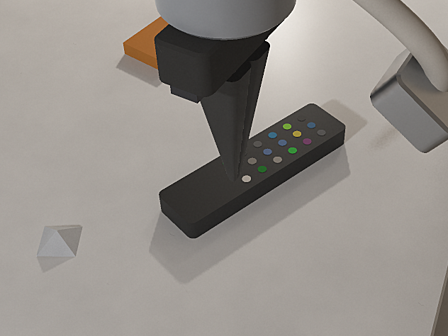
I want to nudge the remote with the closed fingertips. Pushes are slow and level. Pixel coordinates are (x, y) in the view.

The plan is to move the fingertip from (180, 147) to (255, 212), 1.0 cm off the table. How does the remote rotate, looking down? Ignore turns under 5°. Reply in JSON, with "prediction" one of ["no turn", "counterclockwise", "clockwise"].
{"prediction": "counterclockwise"}
